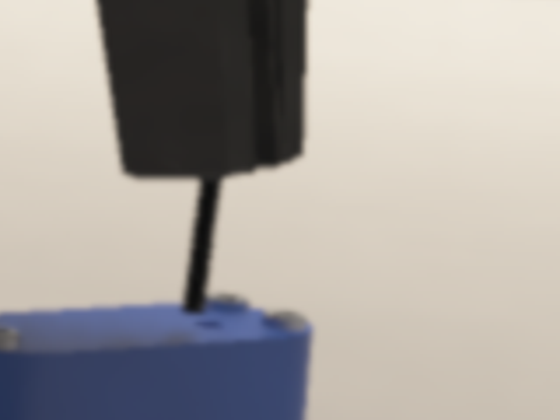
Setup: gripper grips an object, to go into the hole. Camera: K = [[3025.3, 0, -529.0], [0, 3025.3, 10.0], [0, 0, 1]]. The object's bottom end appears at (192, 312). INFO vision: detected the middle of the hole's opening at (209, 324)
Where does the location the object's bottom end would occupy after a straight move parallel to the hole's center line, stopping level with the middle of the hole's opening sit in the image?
(191, 331)

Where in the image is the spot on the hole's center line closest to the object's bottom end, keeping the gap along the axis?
(211, 306)

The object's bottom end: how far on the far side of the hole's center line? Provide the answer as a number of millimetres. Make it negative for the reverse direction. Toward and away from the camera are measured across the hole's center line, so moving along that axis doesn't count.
-5.3

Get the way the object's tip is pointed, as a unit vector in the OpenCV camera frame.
[-0.10, 0.98, 0.15]

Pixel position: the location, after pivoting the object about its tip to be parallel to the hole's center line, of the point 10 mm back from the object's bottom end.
(199, 227)

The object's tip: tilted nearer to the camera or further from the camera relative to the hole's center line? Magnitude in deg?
Hard to tell from this view: probably between 21 degrees nearer and 12 degrees further. A closer look or another angle would help.

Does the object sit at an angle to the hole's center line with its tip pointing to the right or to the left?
left

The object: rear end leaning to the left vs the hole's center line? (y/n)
no

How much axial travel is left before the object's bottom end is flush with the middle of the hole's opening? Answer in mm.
2.2 mm

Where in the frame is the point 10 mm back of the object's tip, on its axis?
(204, 228)
